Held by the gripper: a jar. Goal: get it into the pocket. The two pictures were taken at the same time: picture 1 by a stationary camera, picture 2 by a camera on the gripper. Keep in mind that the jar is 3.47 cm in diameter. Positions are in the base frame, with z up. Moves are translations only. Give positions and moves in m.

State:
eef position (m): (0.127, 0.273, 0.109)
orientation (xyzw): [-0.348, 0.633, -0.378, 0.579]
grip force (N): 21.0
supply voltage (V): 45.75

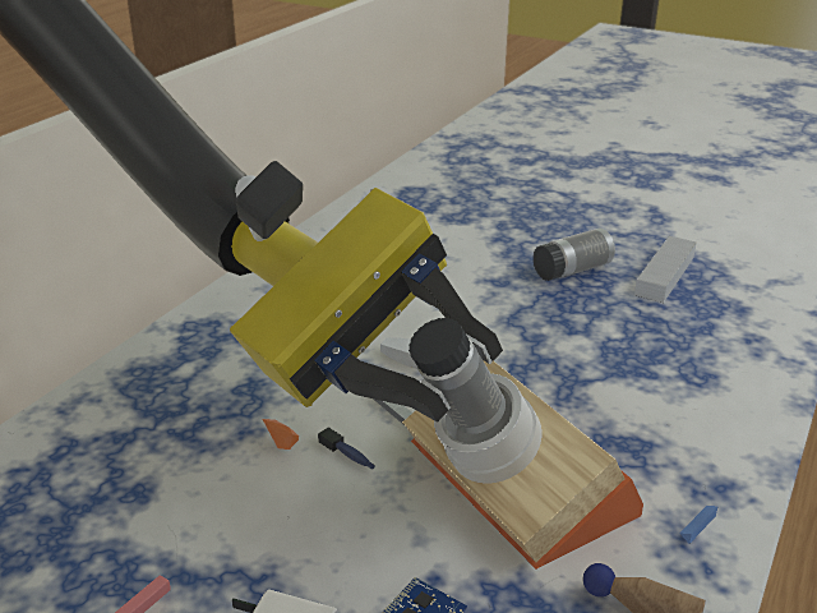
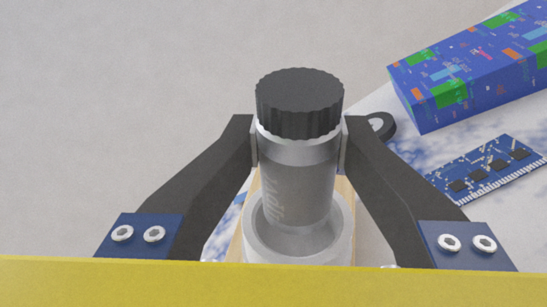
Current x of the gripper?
0.127 m
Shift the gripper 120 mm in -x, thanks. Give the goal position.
(0.007, 0.273, 0.109)
